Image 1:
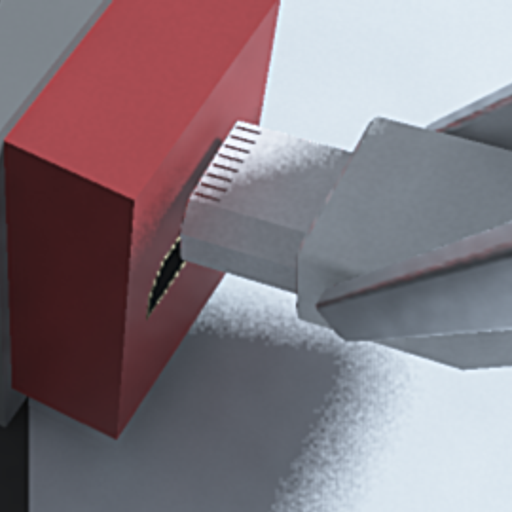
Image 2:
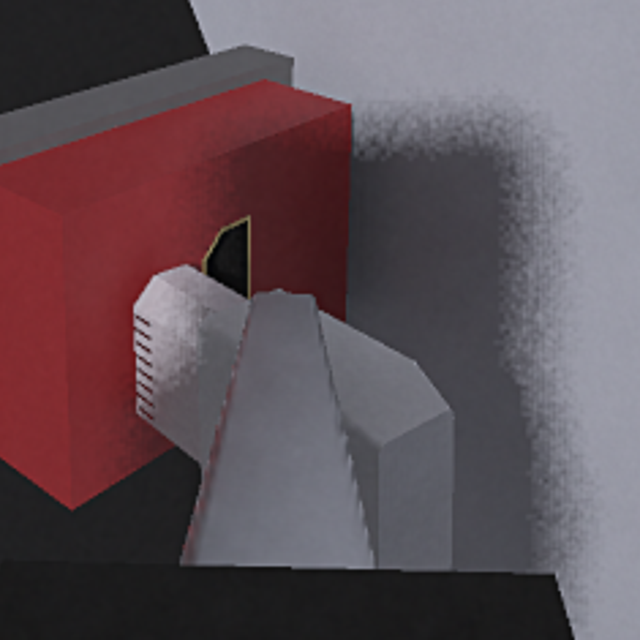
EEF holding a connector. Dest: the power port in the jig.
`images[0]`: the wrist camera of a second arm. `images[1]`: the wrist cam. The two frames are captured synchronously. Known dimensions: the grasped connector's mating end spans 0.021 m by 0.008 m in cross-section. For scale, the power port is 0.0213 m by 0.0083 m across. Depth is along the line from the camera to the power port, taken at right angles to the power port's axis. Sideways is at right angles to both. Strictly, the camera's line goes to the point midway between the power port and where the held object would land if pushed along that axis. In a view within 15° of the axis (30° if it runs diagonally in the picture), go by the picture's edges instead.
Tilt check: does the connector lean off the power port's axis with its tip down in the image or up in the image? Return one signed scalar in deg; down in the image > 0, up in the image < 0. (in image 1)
+7
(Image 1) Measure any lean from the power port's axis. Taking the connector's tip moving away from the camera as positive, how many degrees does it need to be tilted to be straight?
-5°
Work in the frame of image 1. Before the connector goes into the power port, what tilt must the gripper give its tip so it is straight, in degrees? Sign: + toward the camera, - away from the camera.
+5°
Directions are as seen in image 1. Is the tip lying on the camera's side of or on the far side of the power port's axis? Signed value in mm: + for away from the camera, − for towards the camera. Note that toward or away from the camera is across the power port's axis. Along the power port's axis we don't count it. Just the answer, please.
-12
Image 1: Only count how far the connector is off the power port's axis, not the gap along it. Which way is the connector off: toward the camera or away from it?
Toward the camera, 12 mm.
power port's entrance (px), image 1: (186, 243)
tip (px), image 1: (213, 181)
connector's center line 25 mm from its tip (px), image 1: (396, 233)
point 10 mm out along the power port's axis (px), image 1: (251, 273)
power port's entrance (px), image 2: (226, 300)
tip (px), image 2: (161, 349)
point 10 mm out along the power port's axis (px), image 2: (280, 326)
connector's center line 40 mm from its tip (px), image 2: (382, 502)
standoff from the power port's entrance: 3 mm
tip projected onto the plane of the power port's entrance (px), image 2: (147, 341)
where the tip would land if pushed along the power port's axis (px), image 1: (195, 173)
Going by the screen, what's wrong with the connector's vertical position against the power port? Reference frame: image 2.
It's low
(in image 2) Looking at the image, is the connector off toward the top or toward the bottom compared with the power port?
It's off toward the bottom of the image.
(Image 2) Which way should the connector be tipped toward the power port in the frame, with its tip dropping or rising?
dropping
